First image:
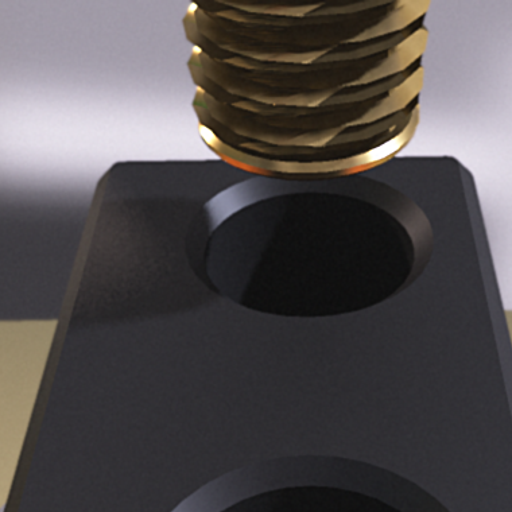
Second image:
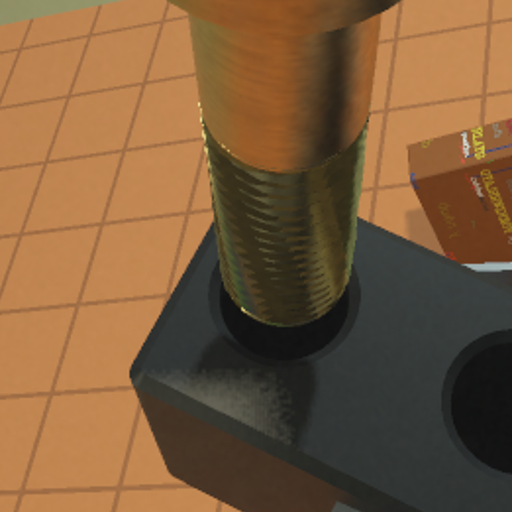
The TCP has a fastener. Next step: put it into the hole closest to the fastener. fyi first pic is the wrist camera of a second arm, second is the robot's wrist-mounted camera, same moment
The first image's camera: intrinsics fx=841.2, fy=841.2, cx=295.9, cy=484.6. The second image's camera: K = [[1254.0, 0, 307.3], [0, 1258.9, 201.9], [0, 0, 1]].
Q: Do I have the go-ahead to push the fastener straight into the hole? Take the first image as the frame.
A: Yes. It's lined up and straight, so push it straight in.
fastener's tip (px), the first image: (307, 124)
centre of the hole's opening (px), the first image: (308, 236)
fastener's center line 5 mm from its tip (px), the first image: (307, 66)
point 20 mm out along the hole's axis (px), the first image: (306, 23)
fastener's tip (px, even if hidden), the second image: (285, 267)
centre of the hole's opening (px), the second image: (284, 293)
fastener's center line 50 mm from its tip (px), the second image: (285, 112)
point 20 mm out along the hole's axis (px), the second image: (284, 247)
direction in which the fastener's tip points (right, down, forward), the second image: [-0.01, 0.41, 0.91]
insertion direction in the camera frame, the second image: [-0.01, 0.41, 0.91]
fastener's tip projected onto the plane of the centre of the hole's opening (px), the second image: (285, 294)
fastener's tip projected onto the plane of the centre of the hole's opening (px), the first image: (309, 237)
